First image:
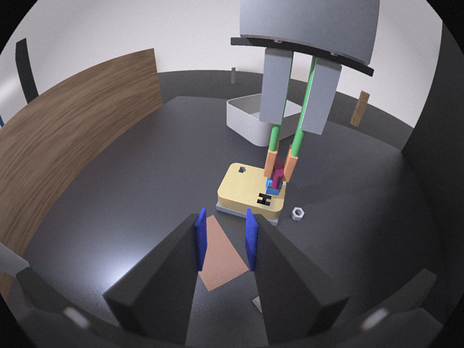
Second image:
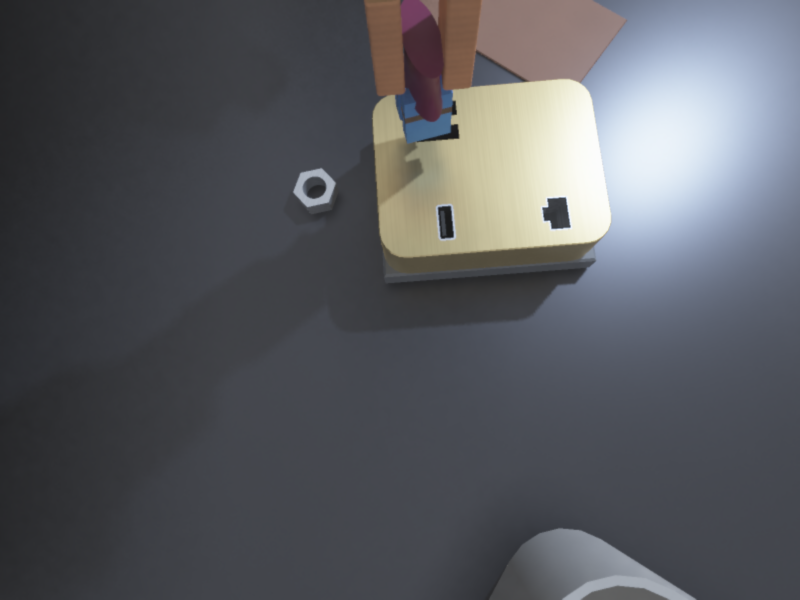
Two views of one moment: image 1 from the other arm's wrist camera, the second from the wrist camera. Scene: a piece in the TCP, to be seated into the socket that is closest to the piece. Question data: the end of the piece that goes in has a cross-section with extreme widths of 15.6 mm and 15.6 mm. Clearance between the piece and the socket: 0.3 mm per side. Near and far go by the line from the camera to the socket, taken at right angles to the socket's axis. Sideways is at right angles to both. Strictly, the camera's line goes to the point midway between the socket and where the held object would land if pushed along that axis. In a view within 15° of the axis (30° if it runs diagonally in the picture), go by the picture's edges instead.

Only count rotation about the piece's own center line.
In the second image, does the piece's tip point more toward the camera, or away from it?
Away
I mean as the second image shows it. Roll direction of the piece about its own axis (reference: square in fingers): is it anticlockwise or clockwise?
Anticlockwise
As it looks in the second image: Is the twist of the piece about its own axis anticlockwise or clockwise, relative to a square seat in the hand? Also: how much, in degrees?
Anticlockwise, 11 deg
